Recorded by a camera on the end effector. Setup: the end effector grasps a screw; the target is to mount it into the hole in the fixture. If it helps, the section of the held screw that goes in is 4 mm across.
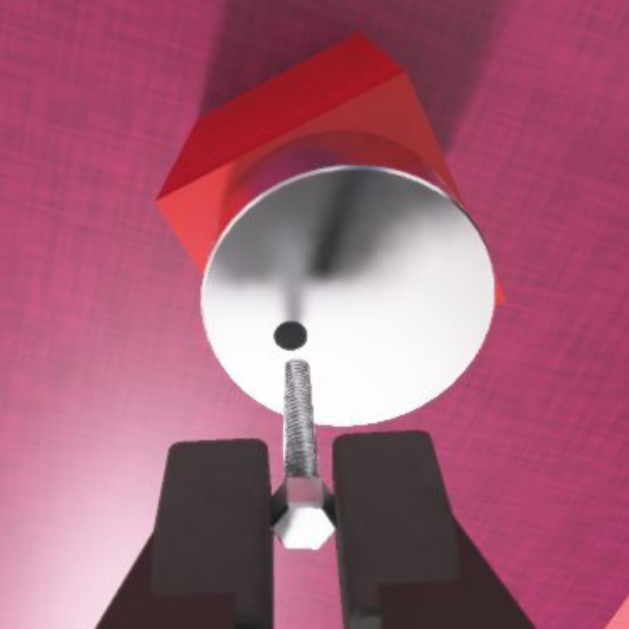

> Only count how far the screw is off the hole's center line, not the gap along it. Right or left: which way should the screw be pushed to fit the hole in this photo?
It should be pushed to the left.

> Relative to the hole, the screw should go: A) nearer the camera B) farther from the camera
A

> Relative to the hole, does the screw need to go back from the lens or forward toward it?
Forward toward the lens, 1 mm.

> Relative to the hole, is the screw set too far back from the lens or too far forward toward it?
Too far back from the lens, 1 mm.
